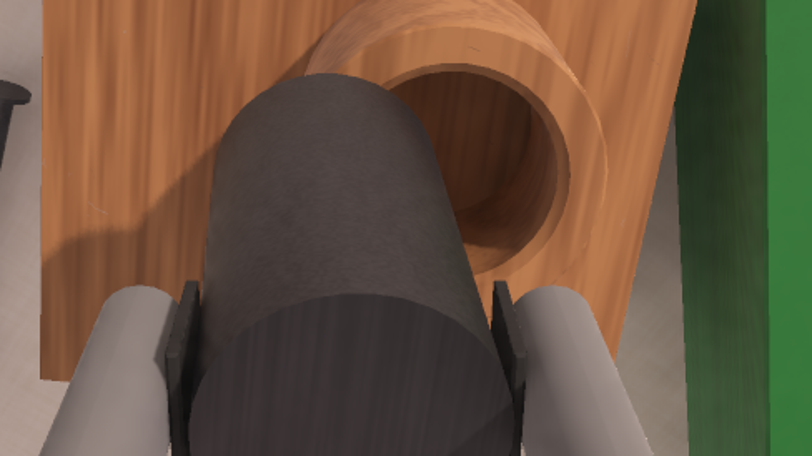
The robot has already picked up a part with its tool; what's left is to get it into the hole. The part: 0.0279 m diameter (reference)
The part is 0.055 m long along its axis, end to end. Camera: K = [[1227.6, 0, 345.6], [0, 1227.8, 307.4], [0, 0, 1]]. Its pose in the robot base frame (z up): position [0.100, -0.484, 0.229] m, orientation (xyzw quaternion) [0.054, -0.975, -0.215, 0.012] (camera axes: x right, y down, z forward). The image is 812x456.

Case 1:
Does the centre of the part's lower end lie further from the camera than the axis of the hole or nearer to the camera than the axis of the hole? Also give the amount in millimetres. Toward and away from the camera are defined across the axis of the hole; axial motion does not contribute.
3.4 mm nearer

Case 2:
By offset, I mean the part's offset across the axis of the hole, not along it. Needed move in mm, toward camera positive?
-3.4 mm

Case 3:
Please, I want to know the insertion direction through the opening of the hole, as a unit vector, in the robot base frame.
[0.00, 0.00, -1.00]

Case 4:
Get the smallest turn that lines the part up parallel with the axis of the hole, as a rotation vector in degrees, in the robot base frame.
[4, 4, 0]

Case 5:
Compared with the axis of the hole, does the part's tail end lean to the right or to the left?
Right

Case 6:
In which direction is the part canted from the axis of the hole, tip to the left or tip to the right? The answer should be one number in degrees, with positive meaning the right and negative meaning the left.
-3

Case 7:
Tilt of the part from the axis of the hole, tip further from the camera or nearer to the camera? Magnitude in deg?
5° nearer

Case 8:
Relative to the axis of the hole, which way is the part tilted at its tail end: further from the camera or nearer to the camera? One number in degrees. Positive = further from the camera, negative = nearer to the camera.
5

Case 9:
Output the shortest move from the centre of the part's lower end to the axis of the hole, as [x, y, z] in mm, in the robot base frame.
[-15.8, 0.0, 0.0]

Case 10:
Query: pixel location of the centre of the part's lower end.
[325, 181]

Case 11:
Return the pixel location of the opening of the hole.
[449, 182]

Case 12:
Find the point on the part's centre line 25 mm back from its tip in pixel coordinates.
[335, 275]

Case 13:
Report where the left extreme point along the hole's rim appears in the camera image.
[339, 193]

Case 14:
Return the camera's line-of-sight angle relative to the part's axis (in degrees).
23

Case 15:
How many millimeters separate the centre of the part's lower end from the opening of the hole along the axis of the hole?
4.7 mm

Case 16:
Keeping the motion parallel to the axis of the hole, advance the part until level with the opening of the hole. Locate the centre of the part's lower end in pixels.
[326, 169]

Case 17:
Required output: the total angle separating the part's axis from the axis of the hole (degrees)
5
